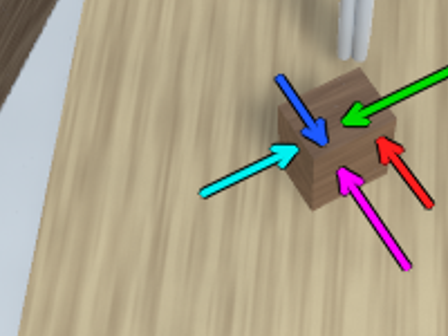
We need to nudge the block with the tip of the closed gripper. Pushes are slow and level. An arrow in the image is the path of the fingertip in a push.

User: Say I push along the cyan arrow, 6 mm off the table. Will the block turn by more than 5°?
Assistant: Yes.
